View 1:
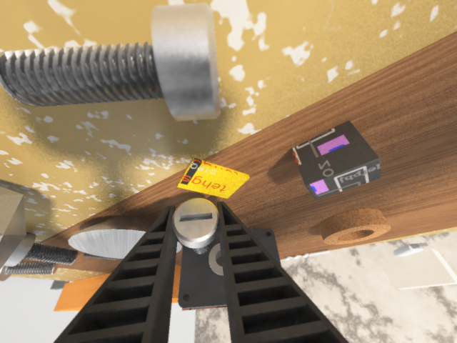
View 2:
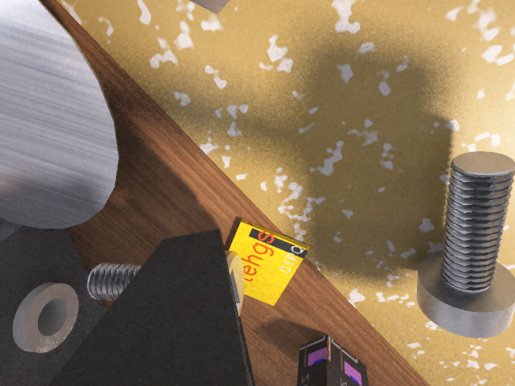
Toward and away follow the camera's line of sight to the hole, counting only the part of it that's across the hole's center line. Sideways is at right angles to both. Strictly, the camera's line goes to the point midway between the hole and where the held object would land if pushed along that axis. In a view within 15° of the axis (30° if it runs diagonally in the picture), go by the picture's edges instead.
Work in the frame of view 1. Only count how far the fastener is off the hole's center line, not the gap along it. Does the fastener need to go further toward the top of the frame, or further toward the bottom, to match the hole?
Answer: Further toward the bottom

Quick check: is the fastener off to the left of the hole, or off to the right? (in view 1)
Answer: It's off to the left.

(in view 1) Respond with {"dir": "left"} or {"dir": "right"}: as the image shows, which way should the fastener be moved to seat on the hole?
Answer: {"dir": "right"}
